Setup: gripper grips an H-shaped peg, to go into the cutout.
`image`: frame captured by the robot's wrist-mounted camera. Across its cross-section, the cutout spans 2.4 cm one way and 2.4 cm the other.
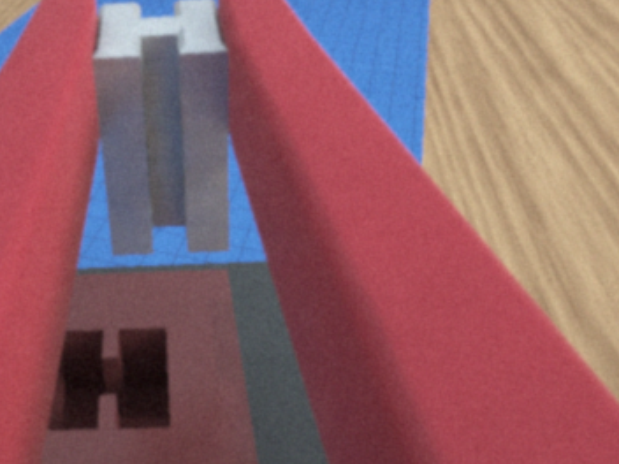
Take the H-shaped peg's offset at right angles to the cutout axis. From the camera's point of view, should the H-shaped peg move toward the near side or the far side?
Toward the near side.
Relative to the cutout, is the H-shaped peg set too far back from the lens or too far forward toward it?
Too far back from the lens, 9.3 mm.
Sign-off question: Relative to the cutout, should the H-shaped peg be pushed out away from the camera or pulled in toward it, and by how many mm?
In toward the camera, 9.3 mm
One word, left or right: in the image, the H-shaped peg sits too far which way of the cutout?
right
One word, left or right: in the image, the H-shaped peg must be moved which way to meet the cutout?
left
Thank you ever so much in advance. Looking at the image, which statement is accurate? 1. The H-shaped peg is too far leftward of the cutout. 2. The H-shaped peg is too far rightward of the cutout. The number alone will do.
2
